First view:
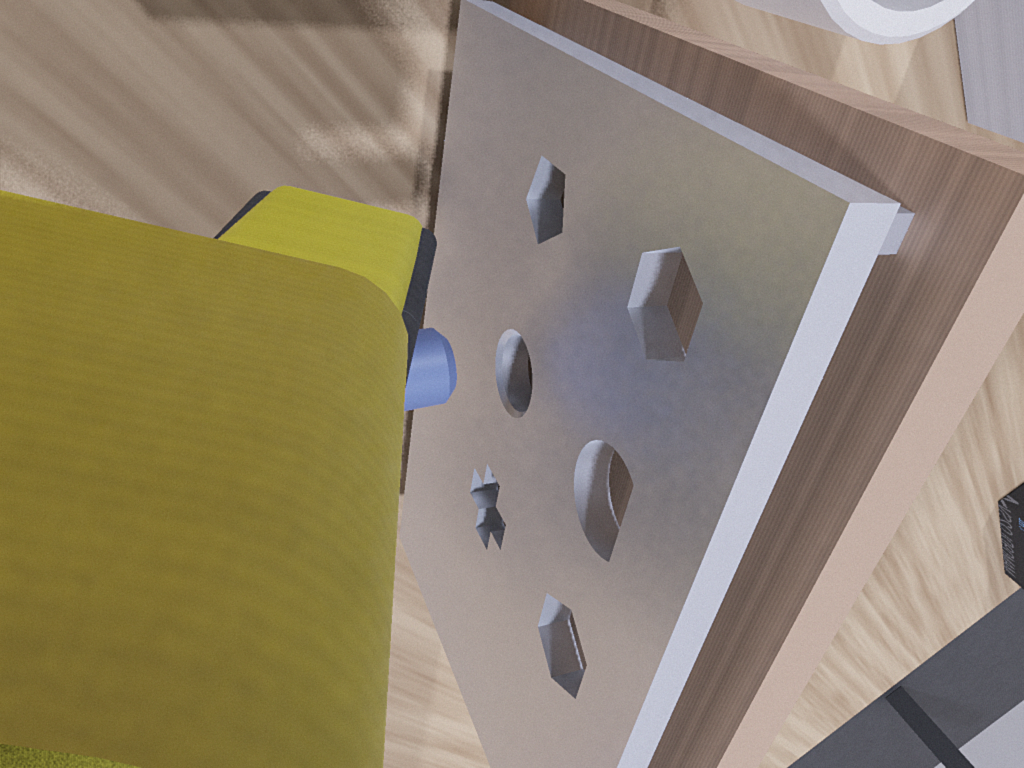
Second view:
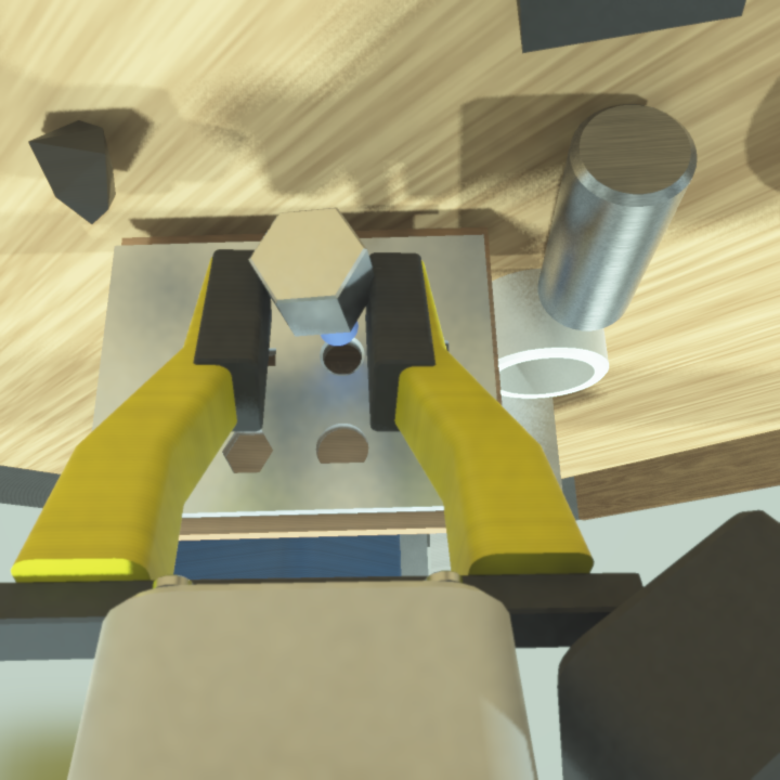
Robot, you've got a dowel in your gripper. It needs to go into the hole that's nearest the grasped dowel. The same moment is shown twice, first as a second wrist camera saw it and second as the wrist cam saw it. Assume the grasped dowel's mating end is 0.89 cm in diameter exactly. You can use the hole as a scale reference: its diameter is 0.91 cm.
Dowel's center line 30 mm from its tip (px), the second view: (310, 261)
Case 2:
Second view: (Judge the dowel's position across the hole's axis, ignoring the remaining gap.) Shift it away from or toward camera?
Toward
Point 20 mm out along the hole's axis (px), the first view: (340, 388)
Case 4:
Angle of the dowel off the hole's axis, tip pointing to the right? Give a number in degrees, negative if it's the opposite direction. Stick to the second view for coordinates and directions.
6
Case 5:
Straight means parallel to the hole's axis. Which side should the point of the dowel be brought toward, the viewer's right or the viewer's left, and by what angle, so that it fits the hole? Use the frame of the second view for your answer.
The viewer's left, 6°
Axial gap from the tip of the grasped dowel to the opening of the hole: 6.9 mm
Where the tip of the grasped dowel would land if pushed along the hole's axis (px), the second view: (342, 342)
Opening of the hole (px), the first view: (512, 373)
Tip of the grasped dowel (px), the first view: (447, 363)
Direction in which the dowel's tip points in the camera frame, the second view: [0.12, 0.35, 0.93]
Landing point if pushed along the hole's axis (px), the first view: (502, 359)
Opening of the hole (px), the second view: (342, 355)
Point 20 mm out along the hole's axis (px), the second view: (334, 316)
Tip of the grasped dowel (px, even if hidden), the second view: (339, 329)
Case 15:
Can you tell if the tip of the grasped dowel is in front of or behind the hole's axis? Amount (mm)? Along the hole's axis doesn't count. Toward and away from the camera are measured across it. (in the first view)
Behind, 2.6 mm
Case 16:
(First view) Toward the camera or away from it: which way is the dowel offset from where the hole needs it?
Away
